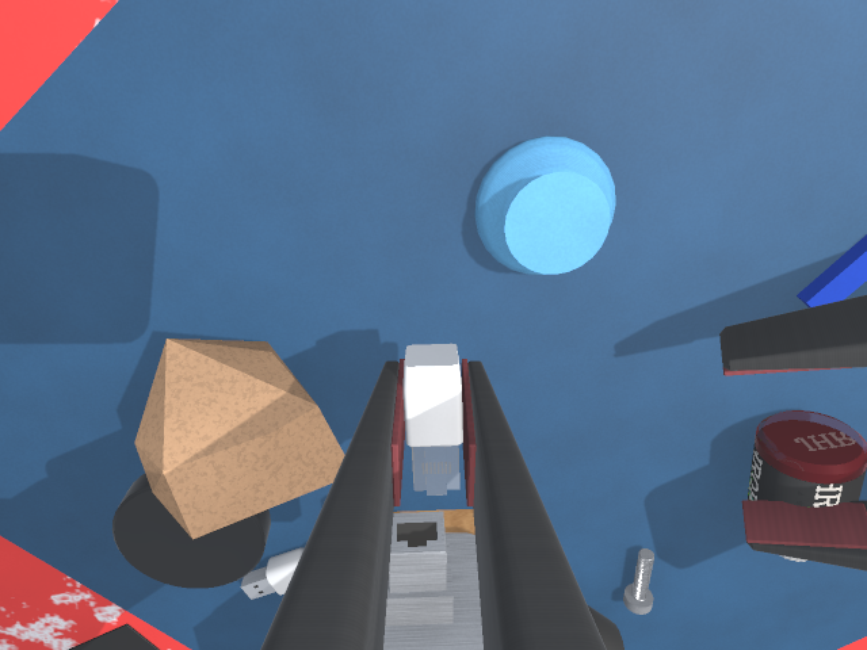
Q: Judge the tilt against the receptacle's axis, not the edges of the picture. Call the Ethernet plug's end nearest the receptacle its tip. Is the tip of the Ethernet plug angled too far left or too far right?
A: Too far right
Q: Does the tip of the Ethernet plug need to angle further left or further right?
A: Further left
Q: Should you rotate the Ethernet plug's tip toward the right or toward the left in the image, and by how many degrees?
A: Toward the left, 2°
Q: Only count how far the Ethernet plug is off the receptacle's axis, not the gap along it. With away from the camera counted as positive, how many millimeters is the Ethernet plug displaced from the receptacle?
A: -10.2 mm
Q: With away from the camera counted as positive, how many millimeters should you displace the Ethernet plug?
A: 10.2 mm
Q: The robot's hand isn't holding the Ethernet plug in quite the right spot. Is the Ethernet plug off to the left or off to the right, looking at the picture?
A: It's off to the right.
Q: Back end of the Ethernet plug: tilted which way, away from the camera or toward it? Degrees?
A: Away from the camera, 8°
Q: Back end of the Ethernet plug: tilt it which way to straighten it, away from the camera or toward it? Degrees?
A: Toward the camera, 8°
